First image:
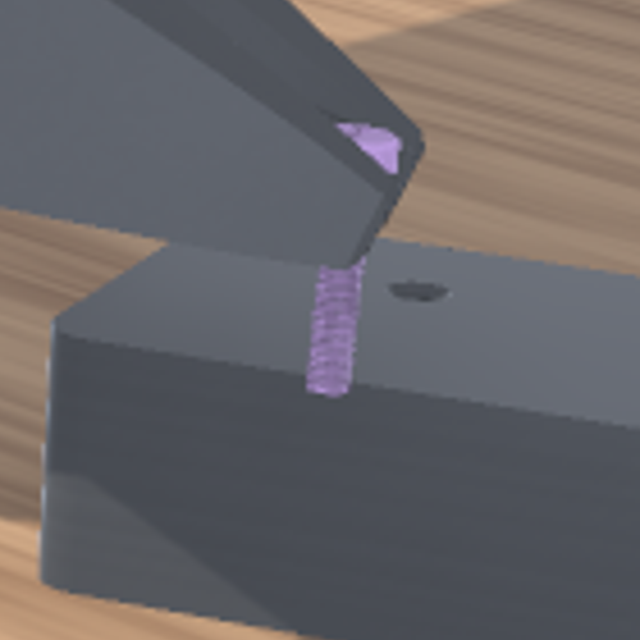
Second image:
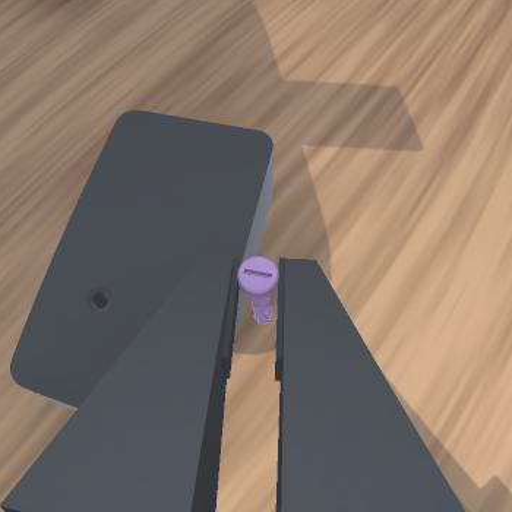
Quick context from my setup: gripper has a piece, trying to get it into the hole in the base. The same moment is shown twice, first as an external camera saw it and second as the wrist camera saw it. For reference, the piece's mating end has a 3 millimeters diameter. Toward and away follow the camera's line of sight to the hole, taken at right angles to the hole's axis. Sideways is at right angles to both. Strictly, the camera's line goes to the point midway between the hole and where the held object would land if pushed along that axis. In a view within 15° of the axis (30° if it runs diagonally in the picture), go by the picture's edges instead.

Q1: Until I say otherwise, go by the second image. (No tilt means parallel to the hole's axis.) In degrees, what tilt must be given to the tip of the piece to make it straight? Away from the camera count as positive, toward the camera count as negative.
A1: +3°
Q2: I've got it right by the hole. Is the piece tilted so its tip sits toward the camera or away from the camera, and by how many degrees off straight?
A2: Tip toward the camera, 3°
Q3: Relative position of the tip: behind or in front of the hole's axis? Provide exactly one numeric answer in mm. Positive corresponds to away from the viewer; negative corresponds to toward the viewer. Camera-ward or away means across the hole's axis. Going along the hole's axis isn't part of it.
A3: -16
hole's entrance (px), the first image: [417, 291]
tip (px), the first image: [327, 388]
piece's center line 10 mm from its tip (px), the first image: [344, 240]
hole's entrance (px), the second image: [98, 298]
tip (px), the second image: [262, 316]
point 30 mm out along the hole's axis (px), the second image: [34, 214]
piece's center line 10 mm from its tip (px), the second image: [260, 293]
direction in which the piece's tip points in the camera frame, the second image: [0.01, 0.61, 0.79]
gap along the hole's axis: 1 mm
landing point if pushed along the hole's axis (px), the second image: [262, 319]
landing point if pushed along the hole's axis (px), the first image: [326, 406]
